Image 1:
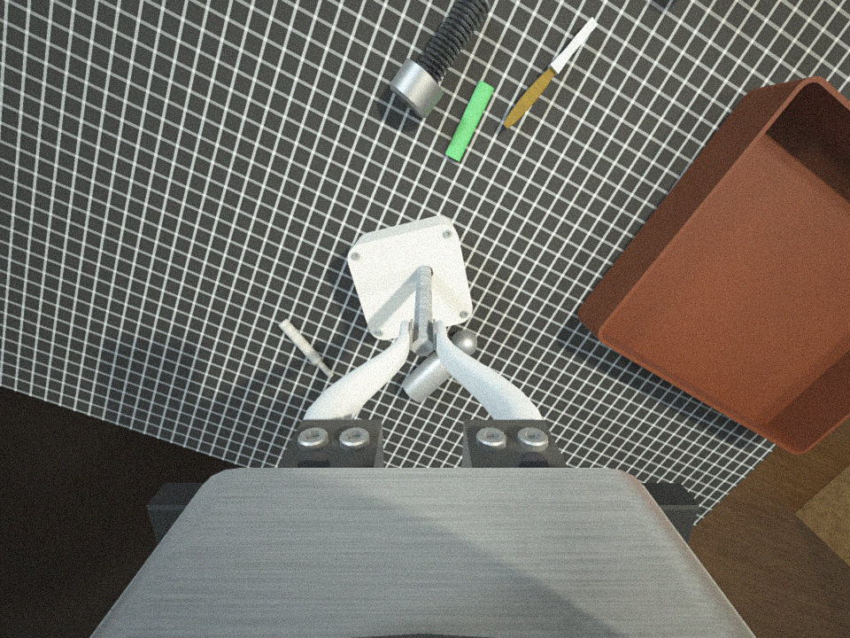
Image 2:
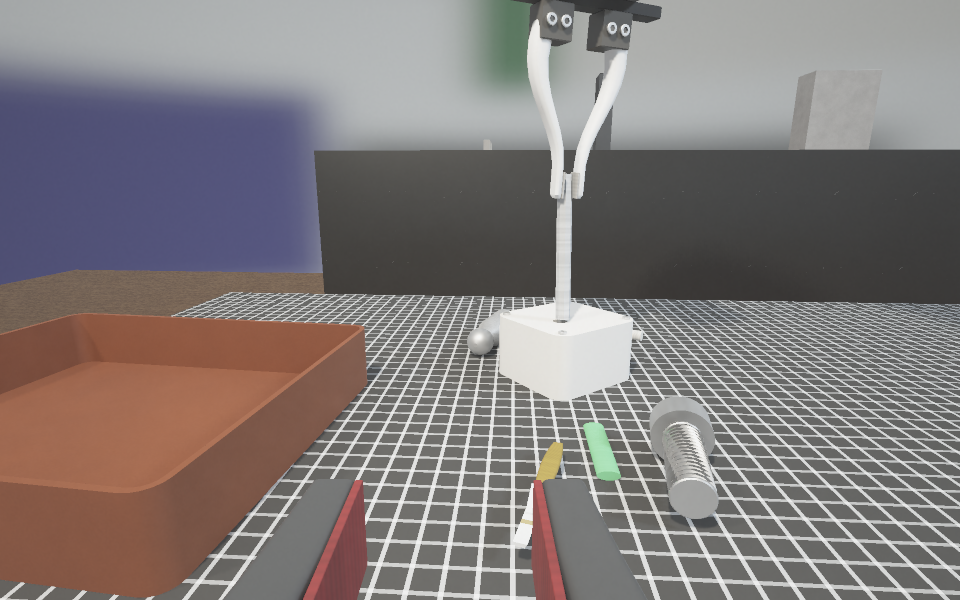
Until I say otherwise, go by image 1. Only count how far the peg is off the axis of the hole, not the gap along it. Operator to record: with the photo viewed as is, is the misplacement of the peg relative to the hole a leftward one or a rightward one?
Leftward
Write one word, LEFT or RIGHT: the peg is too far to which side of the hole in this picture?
LEFT
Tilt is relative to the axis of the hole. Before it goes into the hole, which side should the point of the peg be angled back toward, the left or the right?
It should be angled back toward the left.
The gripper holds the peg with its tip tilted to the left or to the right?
The tip is tilted to the right.
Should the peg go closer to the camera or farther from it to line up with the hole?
Farther
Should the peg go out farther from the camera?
Yes
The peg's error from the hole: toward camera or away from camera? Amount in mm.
Toward camera, 1.0 mm.
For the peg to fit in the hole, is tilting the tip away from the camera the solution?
Yes
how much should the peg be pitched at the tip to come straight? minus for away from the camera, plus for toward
-5°
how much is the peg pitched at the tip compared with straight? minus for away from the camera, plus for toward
+5°
